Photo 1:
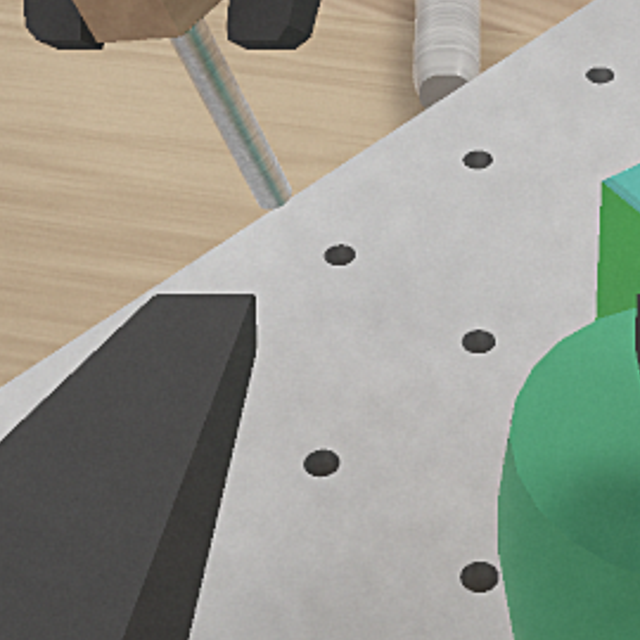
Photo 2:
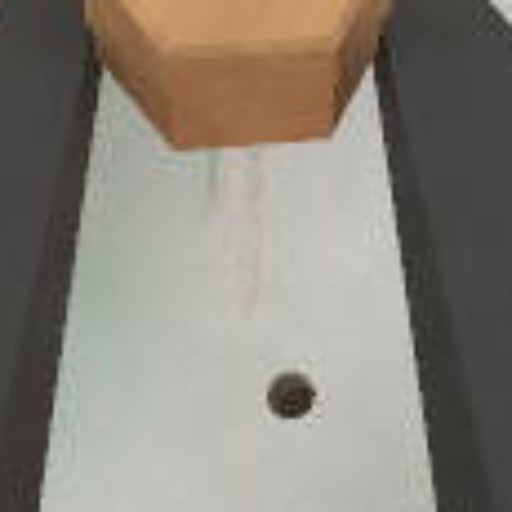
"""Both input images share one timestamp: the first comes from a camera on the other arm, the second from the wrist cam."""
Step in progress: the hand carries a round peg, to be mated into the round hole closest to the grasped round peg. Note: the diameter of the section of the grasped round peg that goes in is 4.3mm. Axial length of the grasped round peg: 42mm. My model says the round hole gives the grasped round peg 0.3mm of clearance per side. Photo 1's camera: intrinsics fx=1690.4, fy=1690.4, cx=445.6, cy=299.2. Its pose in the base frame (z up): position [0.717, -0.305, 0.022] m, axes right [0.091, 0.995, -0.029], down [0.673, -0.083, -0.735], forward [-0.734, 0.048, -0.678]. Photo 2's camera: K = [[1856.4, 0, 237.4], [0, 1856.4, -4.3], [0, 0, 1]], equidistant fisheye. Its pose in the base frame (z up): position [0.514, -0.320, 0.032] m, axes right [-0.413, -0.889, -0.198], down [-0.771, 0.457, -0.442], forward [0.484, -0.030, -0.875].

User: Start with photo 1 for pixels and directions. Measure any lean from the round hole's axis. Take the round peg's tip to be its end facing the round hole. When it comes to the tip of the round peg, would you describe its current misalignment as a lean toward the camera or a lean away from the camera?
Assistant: Away
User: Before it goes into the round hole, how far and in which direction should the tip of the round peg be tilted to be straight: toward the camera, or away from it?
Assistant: 4.8° toward the camera
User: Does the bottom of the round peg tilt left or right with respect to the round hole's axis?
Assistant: right
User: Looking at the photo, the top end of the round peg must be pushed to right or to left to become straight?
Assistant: right
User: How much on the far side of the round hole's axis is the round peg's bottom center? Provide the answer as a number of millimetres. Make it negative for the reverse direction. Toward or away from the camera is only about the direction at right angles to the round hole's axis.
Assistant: +4
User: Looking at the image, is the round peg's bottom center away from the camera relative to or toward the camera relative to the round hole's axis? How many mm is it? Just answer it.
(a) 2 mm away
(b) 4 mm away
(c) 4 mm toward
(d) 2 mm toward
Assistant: b
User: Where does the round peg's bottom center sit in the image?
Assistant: (274, 195)
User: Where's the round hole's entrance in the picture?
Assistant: (321, 463)
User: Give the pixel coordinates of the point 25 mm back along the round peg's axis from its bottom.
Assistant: (190, 35)
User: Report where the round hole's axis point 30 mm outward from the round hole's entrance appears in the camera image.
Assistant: (301, 293)
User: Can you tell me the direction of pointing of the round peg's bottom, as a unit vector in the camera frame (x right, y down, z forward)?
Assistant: [0.28, 0.62, 0.73]
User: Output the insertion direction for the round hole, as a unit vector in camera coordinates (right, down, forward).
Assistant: [0.03, 0.73, 0.68]
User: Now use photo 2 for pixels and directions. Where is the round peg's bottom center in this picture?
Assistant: (239, 289)
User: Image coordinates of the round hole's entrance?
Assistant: (290, 395)
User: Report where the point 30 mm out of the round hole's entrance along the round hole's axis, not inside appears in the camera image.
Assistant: (228, 307)
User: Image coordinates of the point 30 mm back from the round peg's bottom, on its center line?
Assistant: (239, 56)
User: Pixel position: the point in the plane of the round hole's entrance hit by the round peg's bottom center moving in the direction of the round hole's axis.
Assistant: (325, 418)
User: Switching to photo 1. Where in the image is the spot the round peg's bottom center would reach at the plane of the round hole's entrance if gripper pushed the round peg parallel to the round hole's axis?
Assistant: (305, 443)
